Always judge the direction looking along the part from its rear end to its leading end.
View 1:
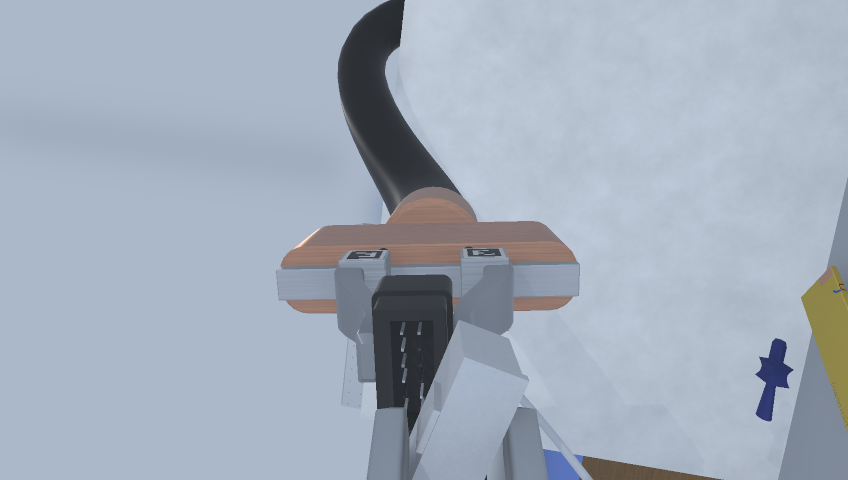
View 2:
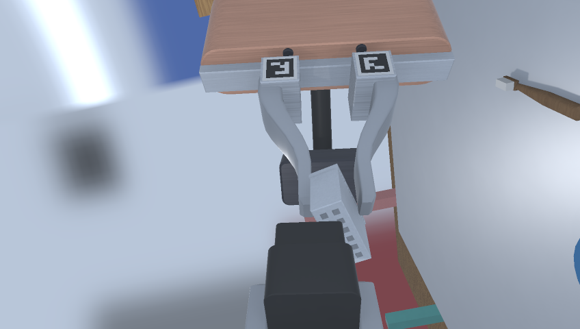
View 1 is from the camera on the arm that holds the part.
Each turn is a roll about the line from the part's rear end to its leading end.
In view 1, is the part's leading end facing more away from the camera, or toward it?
away
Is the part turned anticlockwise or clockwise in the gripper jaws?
clockwise
